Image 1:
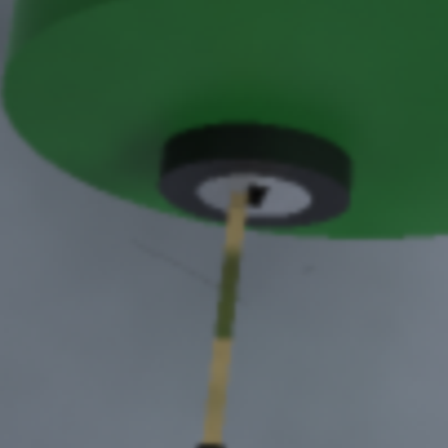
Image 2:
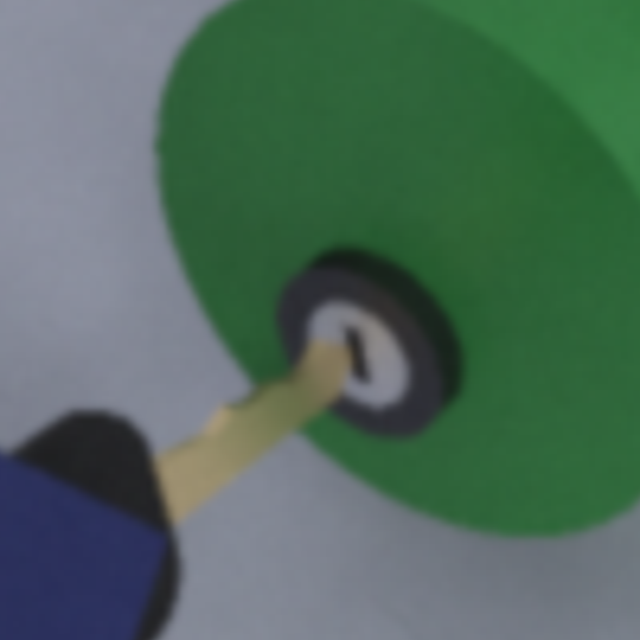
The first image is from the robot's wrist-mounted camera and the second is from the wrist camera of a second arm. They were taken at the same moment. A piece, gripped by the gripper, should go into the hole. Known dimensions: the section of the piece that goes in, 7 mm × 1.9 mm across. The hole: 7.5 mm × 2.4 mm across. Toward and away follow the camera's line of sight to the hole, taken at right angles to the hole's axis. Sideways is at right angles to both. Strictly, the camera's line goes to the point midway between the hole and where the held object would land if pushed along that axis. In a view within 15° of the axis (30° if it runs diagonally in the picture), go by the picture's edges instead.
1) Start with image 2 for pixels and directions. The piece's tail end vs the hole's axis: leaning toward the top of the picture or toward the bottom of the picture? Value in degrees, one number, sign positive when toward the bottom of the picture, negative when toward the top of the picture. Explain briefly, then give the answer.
Leading end at (343, 352)
30 mm back along its center line: (158, 494)
If it were straight, that would be at (169, 513)
The difference has a component of 21.0 px toward the top of the picture
At about 9.99 px/mm, that's 21.0 / 9.99 = 2.1 mm
Its tail end leans asin(2.1 / 30) = 4° that way, so its leading end points toward the bottom of the picture
Final answer: -4
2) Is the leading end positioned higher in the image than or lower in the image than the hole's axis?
Higher
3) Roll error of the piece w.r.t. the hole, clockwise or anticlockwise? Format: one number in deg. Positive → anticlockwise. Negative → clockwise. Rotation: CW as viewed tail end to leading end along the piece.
7
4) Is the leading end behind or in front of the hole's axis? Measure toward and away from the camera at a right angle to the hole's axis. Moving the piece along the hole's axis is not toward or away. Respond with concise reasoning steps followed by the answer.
Image 2: leading end at (343, 352), hole at (357, 354)
Image 1: leading end at (238, 196), hole at (254, 196)
Let g be the gap along the axis, d the offset away from image 2's camera, and s the offset downward in image 2
s ≈ -1.2 mm
In image 2 it looks 1.0 mm out along the axis: 0.79 g + 0.62 d = 1.0
In image 1 it looks -1.8 mm across the axis (right is positive): -0.8 d + 0.6 s = -1.8
Solving: g = 0.2 mm, d = 1.4 mm
Final answer: Behind
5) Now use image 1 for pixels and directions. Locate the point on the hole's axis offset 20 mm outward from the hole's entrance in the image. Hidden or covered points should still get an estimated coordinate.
(240, 366)
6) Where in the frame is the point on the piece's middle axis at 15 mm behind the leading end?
(225, 320)
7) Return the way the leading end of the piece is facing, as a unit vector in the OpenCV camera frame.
[0.08, -0.92, 0.40]
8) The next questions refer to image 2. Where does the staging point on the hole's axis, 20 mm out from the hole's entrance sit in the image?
(245, 459)
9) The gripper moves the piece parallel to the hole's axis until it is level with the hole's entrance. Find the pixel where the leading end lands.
(344, 351)
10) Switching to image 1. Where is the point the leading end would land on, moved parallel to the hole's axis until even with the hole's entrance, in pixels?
(239, 194)
